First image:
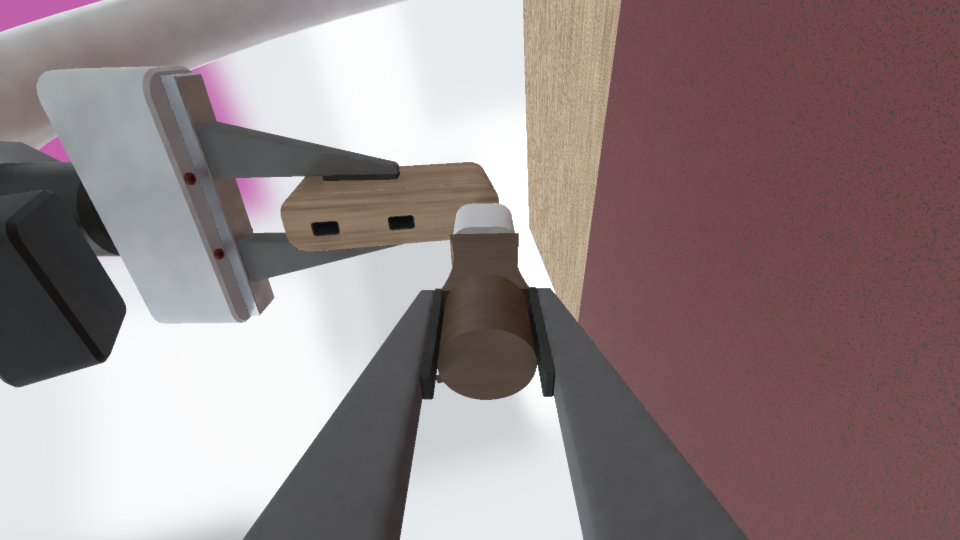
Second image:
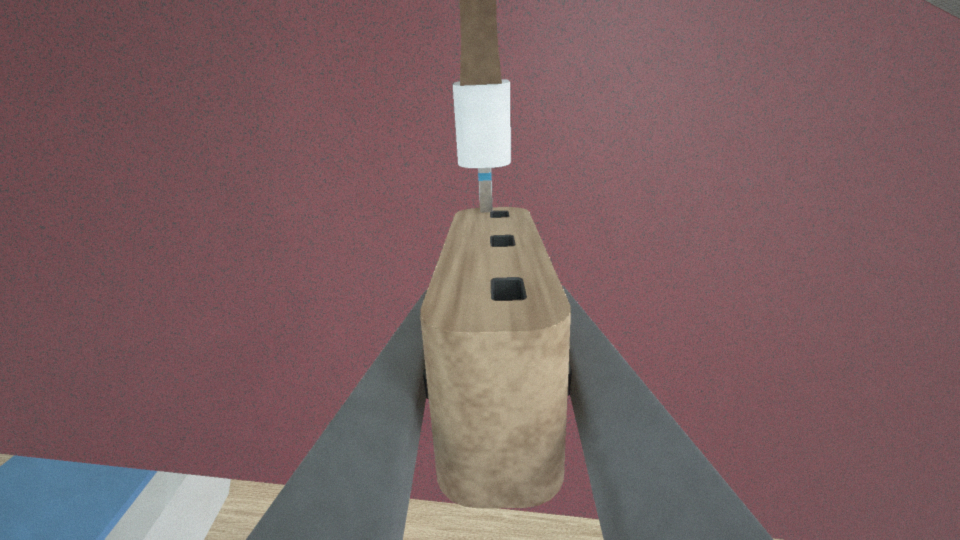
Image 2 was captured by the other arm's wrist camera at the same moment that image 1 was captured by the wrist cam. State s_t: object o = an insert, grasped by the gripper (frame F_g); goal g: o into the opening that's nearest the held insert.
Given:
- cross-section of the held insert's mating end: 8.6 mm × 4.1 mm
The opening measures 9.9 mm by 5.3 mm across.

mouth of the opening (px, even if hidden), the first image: (474, 217)
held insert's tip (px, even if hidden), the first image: (483, 208)
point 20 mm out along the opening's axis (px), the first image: (481, 236)
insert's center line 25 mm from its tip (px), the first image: (484, 232)
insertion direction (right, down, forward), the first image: [-0.15, -0.48, 0.87]
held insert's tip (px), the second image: (486, 207)
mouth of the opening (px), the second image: (499, 214)
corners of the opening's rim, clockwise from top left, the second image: (491, 211), (507, 210), (508, 217), (491, 217)
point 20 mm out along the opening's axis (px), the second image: (497, 149)
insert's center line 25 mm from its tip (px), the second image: (483, 129)
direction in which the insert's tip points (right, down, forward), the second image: [0.04, 0.88, 0.47]
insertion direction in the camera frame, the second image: [0.04, 0.94, 0.34]
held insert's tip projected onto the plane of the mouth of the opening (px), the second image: (486, 211)
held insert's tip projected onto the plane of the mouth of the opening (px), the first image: (483, 206)
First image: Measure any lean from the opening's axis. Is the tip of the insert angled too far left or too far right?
Too far right
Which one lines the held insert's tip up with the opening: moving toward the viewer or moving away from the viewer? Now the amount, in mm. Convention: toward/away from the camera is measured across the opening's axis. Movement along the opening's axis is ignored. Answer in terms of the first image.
2.8 mm away
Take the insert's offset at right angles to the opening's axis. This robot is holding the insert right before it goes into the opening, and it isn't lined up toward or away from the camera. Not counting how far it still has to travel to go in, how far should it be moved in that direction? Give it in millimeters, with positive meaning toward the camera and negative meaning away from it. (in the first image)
-2.8 mm
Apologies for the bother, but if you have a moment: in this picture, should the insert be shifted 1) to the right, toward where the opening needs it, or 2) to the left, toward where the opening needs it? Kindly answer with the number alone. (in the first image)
2
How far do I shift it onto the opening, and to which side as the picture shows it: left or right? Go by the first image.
5.0 mm to the left
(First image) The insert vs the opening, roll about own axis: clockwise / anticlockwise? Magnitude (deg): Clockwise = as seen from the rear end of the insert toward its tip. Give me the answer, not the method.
0°
